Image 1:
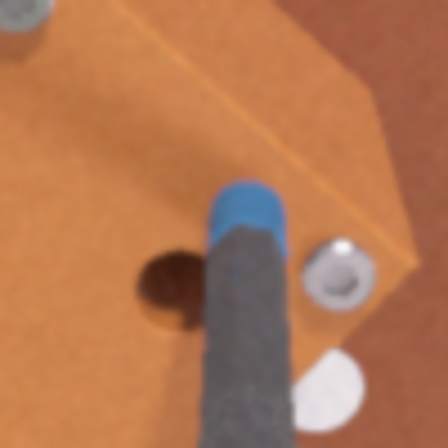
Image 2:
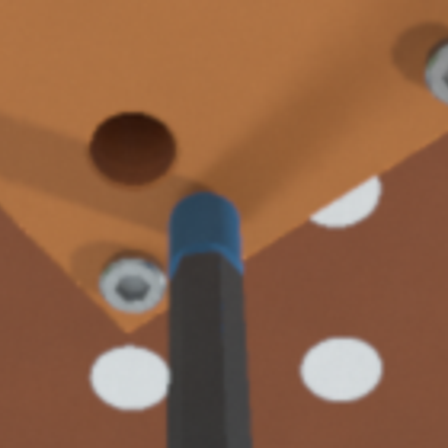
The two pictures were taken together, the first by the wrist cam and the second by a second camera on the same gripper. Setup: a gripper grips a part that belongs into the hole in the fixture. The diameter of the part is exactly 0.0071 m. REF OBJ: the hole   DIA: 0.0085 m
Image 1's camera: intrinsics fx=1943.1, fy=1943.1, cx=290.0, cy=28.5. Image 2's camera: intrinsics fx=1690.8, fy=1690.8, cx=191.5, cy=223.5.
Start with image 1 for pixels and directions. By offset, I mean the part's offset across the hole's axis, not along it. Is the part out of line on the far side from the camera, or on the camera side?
On the camera side, 7.9 mm.

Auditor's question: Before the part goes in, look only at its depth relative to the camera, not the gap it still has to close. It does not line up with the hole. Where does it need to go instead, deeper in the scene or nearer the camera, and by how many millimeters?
Deeper in the scene, 7.9 mm

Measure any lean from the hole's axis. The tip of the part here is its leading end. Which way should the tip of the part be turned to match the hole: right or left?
Left

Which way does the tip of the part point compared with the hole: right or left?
Right

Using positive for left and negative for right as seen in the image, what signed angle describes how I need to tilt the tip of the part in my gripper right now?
2°

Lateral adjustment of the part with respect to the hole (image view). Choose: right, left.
Left
